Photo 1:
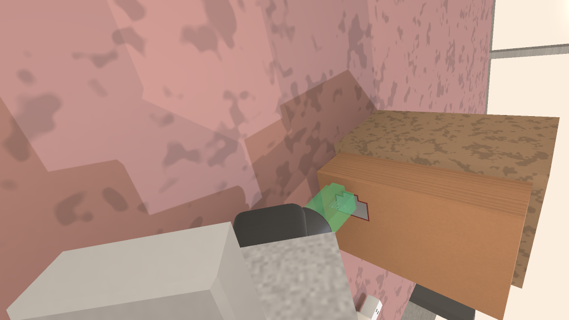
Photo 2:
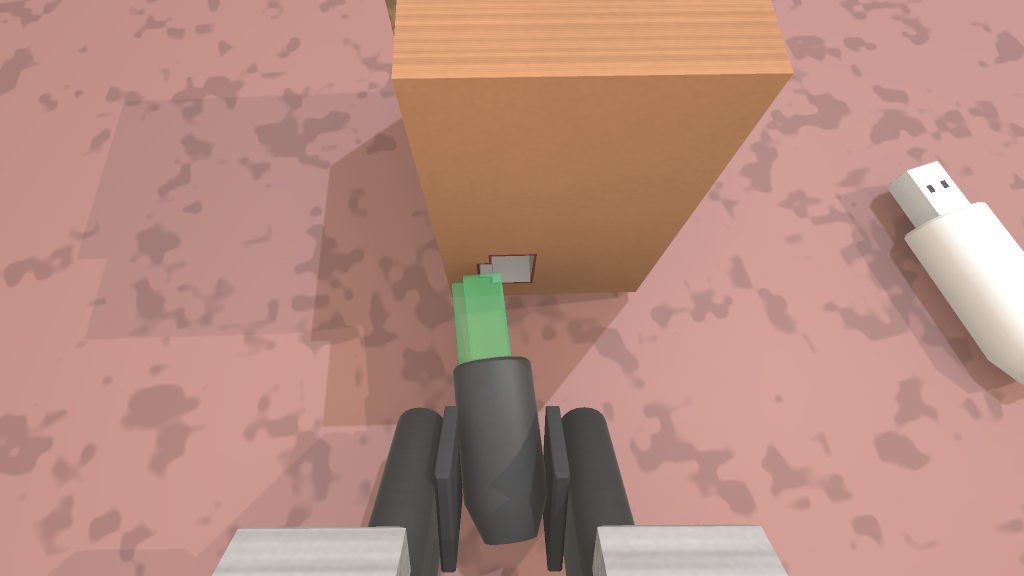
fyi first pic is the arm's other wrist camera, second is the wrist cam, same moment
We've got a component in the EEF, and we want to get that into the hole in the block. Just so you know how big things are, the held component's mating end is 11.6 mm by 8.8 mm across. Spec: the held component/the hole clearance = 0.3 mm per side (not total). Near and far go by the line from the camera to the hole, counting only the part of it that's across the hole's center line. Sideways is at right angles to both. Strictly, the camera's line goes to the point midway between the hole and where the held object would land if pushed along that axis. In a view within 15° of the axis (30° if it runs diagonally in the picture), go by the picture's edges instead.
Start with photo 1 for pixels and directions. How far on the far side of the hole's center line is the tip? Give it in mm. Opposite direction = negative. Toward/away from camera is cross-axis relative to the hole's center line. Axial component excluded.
-2.7

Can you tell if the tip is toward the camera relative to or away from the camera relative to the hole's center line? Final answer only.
Toward

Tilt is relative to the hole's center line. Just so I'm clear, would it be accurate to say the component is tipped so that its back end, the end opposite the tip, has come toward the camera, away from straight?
No

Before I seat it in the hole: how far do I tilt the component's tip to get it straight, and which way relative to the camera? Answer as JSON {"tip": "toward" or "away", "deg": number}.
{"tip": "away", "deg": 6}

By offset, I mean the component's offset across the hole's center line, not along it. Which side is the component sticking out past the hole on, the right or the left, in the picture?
left

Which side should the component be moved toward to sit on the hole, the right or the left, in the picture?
right
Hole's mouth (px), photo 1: (351, 207)
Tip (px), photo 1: (341, 195)
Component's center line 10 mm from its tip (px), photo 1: (324, 213)
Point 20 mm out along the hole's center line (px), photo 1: (319, 242)
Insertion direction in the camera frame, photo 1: [0.66, -0.47, 0.59]
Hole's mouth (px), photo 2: (512, 269)
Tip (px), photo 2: (482, 283)
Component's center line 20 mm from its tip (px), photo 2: (494, 393)
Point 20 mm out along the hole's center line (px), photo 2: (516, 380)
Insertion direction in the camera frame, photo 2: [-0.04, -0.93, 0.36]
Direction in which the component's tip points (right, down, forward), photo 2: [-0.12, -0.95, 0.30]
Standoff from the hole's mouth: 1.6 mm
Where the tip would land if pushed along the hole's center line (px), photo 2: (482, 275)
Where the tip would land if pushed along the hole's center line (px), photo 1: (343, 193)

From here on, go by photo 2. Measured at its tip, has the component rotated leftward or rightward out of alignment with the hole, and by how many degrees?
Leftward, 5°

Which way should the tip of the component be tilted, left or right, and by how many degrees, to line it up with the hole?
Right, 5 degrees
